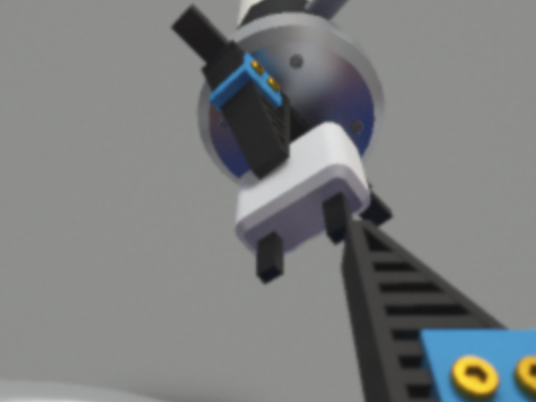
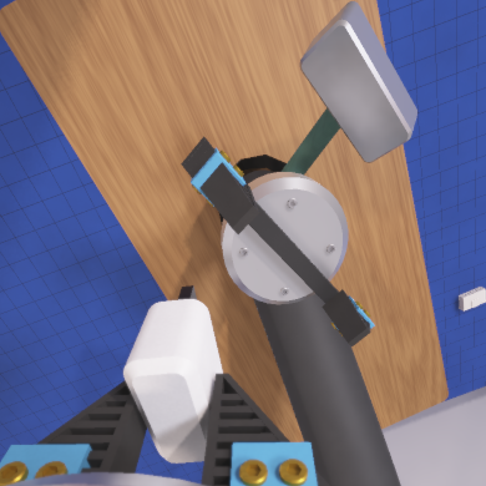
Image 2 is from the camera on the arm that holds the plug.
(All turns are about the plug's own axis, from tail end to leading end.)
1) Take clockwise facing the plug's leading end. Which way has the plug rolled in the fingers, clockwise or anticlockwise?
Clockwise
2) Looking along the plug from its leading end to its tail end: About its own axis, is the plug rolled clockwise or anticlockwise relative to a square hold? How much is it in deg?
6.2 degrees clockwise
